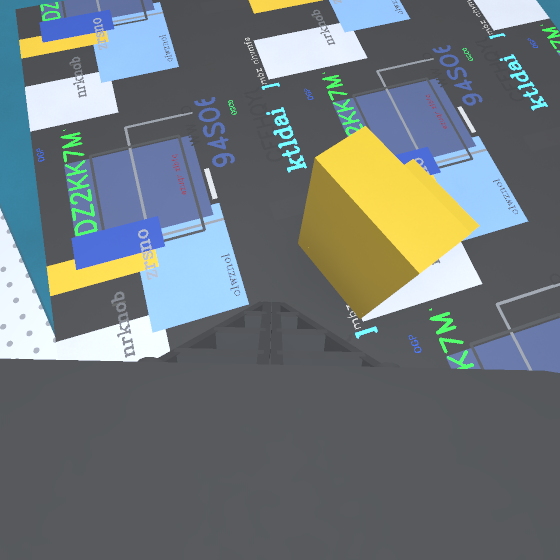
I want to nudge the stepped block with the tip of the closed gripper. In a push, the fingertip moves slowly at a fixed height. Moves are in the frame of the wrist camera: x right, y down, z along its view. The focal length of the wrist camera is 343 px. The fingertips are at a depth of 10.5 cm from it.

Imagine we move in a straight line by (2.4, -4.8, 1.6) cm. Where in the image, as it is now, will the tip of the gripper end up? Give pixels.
(339, 169)

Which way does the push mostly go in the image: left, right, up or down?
up

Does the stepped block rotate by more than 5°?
Yes
